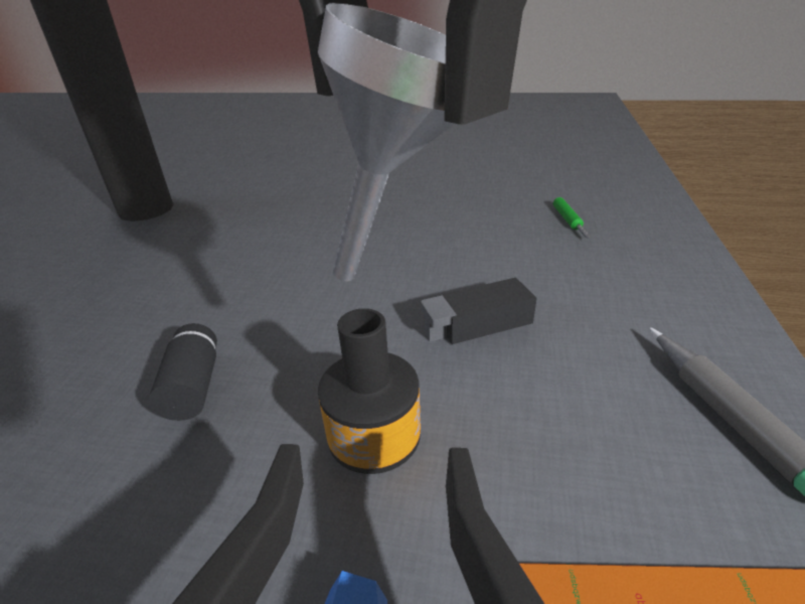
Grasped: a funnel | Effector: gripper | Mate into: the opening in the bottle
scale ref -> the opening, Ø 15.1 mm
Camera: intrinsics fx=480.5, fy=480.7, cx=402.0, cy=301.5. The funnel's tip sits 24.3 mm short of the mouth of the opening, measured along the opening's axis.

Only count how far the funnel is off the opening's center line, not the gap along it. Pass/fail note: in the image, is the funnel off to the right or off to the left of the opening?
Off to the left
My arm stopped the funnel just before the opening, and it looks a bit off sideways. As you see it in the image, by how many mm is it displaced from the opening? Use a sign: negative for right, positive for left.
+4 mm
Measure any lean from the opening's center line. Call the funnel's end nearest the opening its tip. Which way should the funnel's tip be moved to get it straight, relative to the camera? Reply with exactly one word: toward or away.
toward
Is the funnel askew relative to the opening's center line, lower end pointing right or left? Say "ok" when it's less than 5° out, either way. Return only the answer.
Left
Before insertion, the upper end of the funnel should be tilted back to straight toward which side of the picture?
Left
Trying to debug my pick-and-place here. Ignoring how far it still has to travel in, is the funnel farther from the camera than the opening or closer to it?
Closer
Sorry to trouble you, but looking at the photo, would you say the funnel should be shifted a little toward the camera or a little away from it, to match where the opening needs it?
away
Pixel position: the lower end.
[343, 274]
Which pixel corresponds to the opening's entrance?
[361, 321]
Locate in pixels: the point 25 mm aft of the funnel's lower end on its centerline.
[361, 212]
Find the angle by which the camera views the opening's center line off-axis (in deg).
53
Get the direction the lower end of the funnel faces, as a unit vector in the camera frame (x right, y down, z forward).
[-0.30, 0.75, 0.59]
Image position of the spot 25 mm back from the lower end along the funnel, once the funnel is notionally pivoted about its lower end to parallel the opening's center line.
[334, 207]
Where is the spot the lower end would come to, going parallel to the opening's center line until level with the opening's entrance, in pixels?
[350, 328]
